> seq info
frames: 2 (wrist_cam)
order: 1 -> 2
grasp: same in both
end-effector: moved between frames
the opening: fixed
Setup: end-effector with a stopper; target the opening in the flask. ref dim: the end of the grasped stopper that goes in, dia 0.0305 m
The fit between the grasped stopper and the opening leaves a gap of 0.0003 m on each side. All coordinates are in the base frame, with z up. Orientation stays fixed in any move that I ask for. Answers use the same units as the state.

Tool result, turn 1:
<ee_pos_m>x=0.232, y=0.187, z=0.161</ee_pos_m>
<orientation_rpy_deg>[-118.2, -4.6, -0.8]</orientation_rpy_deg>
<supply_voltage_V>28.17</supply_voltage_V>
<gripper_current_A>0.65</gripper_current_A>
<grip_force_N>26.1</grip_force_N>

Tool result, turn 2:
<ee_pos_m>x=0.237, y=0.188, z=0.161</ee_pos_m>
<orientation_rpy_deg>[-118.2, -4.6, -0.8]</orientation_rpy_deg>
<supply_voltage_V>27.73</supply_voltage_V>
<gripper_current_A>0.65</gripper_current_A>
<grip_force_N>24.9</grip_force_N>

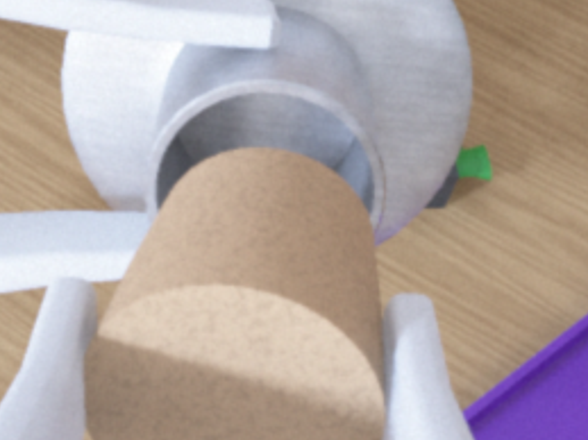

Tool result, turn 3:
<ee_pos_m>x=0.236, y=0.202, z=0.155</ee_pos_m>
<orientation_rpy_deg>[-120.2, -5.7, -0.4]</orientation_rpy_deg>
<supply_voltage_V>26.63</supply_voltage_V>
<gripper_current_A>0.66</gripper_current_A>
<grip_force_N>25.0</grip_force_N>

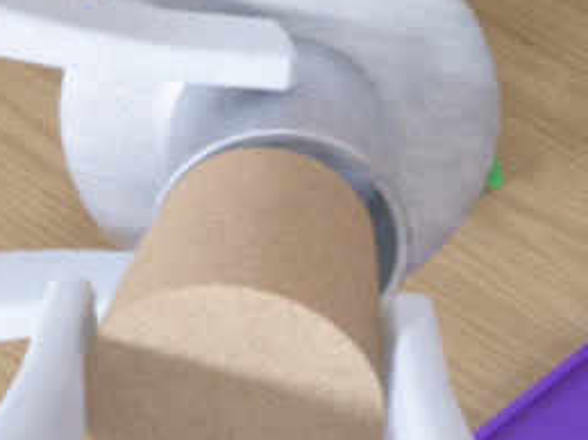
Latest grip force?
25.0 N
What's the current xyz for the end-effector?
x=0.236, y=0.202, z=0.155
